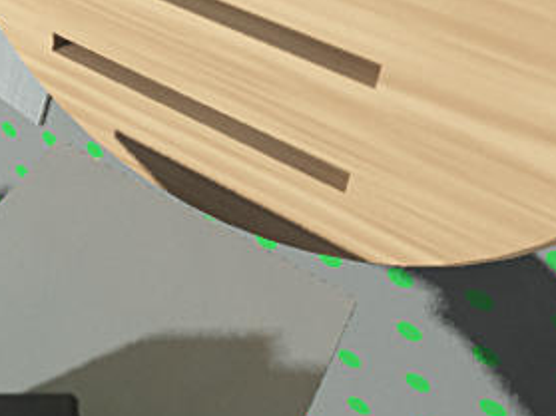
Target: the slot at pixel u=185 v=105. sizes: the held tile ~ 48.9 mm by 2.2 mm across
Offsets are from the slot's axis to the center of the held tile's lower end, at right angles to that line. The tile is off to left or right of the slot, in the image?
Right

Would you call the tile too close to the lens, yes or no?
No

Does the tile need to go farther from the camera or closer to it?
Closer to the camera, by 7.6 mm.
